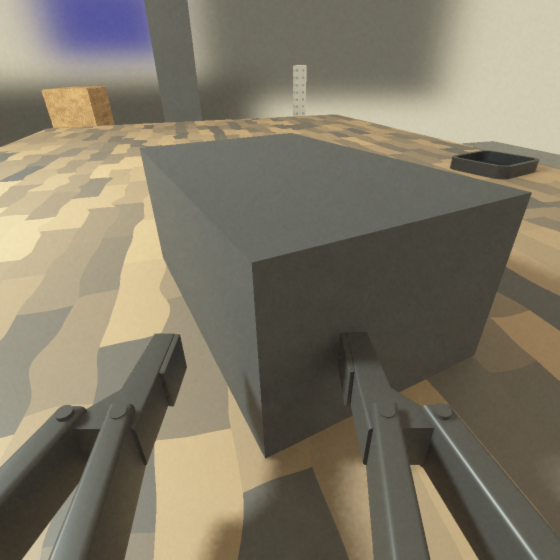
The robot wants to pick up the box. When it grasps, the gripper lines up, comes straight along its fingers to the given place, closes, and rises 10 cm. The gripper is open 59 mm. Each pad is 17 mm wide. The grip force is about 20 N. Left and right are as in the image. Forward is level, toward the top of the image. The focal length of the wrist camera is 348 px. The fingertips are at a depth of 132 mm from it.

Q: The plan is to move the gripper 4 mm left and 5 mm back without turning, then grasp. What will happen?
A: It slips out as the fingers close.

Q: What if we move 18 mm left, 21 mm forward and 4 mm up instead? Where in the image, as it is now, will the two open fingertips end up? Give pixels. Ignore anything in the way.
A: (153, 309) and (290, 308)
